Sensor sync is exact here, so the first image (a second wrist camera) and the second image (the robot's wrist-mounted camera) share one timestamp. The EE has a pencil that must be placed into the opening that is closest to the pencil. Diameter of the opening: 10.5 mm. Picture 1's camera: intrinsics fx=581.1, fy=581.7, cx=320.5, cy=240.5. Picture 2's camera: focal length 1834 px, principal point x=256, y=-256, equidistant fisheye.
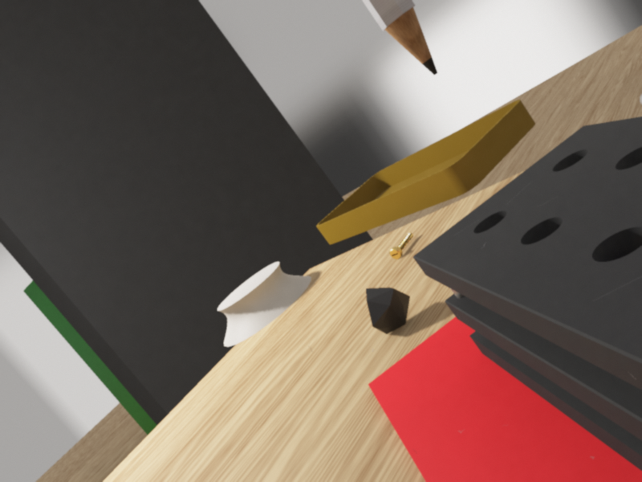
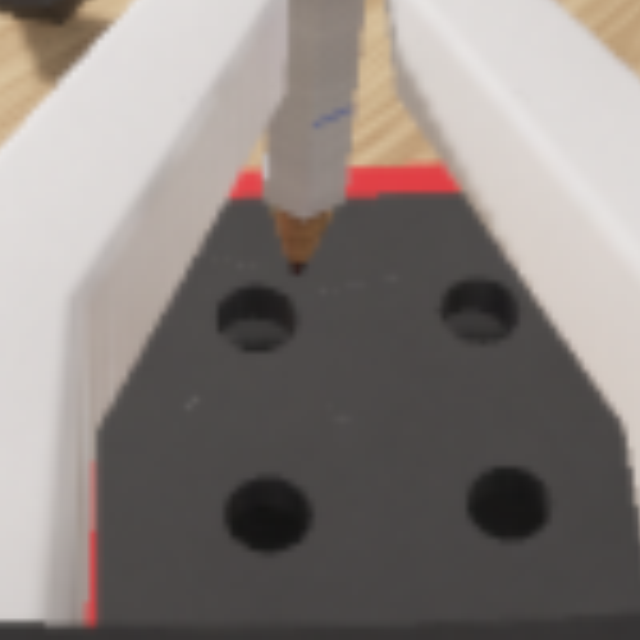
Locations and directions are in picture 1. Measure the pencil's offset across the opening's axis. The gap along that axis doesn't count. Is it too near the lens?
No
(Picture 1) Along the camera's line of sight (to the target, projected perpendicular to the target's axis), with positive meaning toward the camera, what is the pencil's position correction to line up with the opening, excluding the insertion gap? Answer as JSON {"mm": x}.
{"mm": 5.1}
